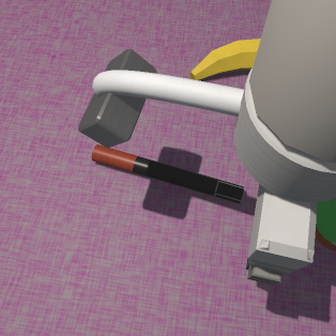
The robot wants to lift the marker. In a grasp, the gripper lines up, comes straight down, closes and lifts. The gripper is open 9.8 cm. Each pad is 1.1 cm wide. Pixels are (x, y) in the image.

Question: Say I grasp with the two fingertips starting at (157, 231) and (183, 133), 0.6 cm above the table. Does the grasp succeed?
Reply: Yes
